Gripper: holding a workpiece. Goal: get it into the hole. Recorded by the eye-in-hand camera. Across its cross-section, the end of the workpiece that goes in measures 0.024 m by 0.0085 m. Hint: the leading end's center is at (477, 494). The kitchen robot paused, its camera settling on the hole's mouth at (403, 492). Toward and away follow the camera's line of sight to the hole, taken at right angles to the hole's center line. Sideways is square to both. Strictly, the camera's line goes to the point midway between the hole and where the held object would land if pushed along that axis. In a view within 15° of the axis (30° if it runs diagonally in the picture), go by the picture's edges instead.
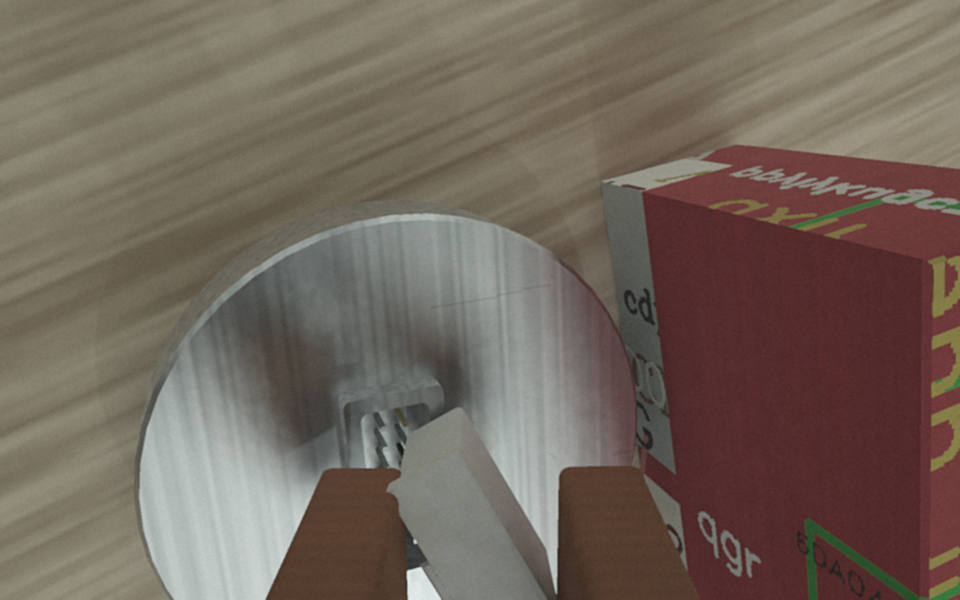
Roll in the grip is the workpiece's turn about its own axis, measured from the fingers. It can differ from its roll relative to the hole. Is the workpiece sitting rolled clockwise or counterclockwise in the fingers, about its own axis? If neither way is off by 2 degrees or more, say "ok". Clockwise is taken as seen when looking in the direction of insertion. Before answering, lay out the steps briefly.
Across its leading end, its midline runs from (450, 509) to (505, 479)
Square in the fingers, that would run from (446, 495) to (509, 494)
So it's rolled about 29° counterclockwise
So: counterclockwise
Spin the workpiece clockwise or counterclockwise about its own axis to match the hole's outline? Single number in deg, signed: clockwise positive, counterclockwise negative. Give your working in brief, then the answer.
Across its leading end, its midline runs from (450, 509) to (505, 479)
Matched to the hole, that would run from (446, 497) to (509, 492)
So it's rolled about 25° counterclockwise
So: 25
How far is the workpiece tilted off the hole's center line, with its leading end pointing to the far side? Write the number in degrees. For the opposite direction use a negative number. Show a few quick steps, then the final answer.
Leading end at (477, 494)
10 mm back along its center line: (479, 529)
If it were straight, that would be at (505, 535)
The difference has a component of 15.9 px to the near side
At about 6.72 px/mm, that's 15.9 / 6.72 = 2.4 mm
Its rear end leans asin(2.4 / 10) = 14° that way, so its leading end points to the far side
So: 14
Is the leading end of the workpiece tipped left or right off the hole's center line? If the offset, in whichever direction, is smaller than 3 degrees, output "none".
right
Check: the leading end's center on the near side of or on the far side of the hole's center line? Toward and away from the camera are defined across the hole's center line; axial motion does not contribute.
far side
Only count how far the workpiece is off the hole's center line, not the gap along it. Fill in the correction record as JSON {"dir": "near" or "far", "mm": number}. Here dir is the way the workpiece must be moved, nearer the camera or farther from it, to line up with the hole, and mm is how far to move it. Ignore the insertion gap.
{"dir": "near", "mm": 4.1}
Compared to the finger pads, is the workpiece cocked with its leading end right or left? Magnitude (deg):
left, 1 degree
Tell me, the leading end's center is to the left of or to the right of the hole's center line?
right
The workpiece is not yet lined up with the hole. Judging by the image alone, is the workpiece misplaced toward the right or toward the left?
Toward the right
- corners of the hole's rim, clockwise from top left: (360, 415), (429, 401), (442, 561), (378, 578)
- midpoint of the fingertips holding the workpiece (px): (481, 540)
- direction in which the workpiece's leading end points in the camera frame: [-0.02, -0.16, 0.99]
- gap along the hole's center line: 3.8 mm
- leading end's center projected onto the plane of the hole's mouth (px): (468, 481)
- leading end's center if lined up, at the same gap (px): (410, 506)
